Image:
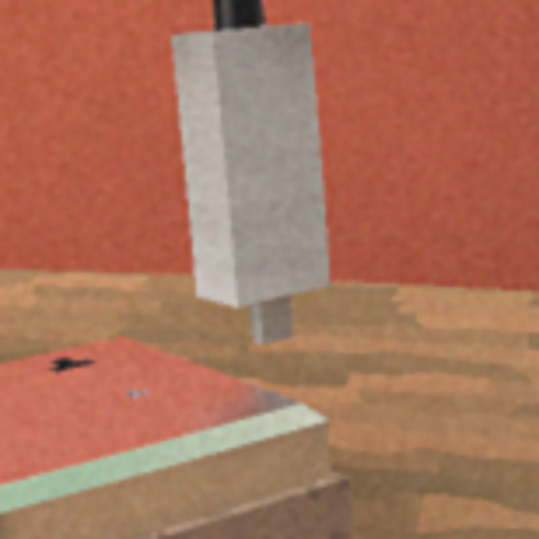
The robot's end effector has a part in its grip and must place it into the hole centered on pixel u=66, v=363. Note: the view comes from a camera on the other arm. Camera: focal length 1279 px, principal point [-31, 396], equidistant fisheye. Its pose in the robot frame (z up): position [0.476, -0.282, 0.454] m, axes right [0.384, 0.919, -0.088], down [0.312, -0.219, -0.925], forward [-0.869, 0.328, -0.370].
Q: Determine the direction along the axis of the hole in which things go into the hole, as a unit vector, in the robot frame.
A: [0.10, 0.00, -0.99]
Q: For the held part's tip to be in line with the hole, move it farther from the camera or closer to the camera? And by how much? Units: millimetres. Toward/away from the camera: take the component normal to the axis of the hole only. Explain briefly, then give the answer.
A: Leading end at [267, 338], hole at [66, 363]
Gap along the axis ≈ 1.9 mm
Pushed straight in, it lands at [268, 354]
Its miss has a component of 8.9 px closer to the camera
Scale that way ≈ 2.26 px/mm
Offset = 8.9 / 2.26 = 3.9 mm
Answer: Farther, 3.9 mm
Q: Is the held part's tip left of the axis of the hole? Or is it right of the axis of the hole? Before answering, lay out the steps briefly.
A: Leading end at [267, 338], hole at [66, 363]
Gap along the axis ≈ 1.9 mm
Pushed straight in, it lands at [268, 354]
Its miss has a component of 201.5 px right
Scale that way ≈ 8.39 px/mm
Offset = 201.5 / 8.39 = 24.0 mm
Answer: Right
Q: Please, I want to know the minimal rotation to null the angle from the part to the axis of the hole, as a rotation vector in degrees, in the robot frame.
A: [0, 0, 0]
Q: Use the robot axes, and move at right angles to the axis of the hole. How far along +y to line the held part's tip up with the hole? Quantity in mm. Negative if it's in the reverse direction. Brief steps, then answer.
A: Move right ≈ -24.0 mm, along [0.49, 0.87, 0.05]
Move farther from the camera ≈ 3.9 mm, along [-0.87, 0.49, -0.09]
y: -24.0 × 0.87 + 3.9 × 0.49 = -19.0 mm
Answer: -19.0
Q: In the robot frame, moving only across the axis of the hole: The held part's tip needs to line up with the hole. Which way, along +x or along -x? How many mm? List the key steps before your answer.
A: Move right ≈ -24.0 mm, along [0.49, 0.87, 0.05]
Move farther from the camera ≈ 3.9 mm, along [-0.87, 0.49, -0.09]
x: -24.0 × 0.49 + 3.9 × -0.87 = -15.2 mm
Answer: -x, 15.2 mm
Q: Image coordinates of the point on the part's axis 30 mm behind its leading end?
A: [245, 80]
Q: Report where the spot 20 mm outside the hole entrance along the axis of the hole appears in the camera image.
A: [48, 199]
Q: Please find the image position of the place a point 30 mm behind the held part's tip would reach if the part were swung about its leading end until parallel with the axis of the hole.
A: [245, 80]
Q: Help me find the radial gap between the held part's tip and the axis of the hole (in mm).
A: 24.3 mm
